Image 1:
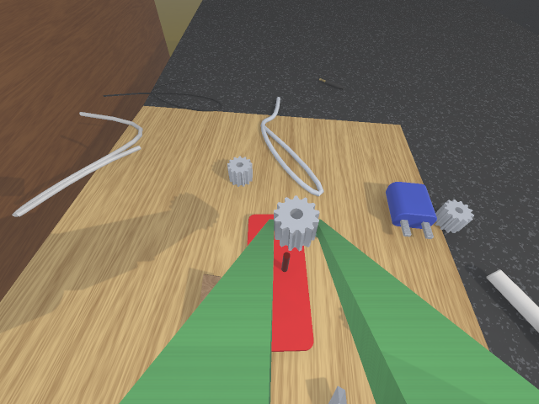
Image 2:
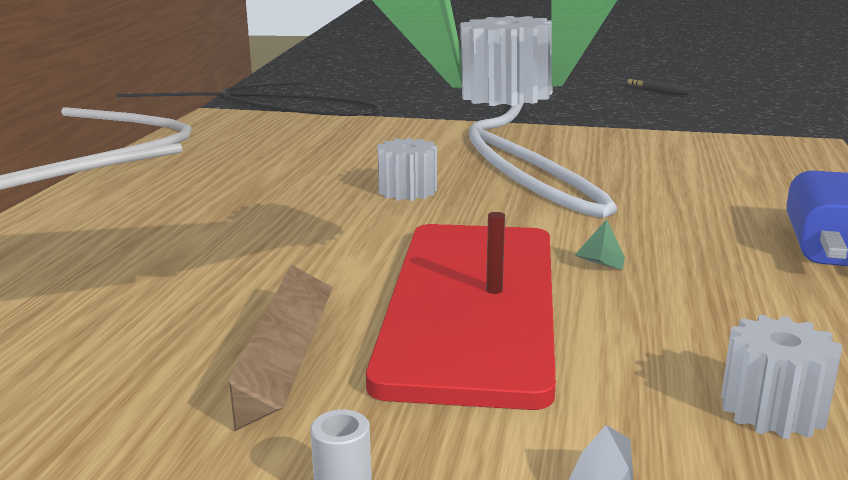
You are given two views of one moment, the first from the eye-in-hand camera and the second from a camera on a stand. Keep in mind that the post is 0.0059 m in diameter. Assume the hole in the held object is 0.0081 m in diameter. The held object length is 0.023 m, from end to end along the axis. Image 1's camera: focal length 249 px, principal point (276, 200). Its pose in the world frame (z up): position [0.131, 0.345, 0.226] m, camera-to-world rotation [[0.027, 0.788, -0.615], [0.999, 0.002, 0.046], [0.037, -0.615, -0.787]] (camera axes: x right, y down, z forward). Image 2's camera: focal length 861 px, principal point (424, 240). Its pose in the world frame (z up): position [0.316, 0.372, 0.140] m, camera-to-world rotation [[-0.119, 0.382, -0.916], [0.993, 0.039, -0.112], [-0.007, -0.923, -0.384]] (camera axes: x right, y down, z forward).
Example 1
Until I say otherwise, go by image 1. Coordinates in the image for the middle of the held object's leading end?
(294, 232)

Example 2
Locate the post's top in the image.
(286, 255)

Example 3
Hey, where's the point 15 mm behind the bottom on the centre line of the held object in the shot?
(295, 220)

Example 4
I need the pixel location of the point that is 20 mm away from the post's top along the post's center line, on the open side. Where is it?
(288, 243)

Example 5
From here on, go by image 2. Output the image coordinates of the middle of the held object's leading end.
(506, 95)

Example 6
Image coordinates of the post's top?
(496, 214)

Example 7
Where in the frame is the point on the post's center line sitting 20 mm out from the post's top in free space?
(498, 158)

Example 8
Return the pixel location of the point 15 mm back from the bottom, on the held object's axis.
(506, 48)

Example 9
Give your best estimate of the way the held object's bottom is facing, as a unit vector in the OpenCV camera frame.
[0.04, 0.92, 0.38]

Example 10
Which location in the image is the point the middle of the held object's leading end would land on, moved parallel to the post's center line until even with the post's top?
(503, 218)

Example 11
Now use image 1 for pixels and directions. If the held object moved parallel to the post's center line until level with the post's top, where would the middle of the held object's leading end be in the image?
(289, 258)

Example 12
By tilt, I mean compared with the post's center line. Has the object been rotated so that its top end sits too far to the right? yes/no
no

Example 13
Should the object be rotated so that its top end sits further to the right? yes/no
yes

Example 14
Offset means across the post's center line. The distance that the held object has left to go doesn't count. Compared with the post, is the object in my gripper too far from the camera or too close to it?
It's too close to the camera.

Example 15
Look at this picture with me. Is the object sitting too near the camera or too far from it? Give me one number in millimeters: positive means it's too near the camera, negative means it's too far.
+2.2 mm
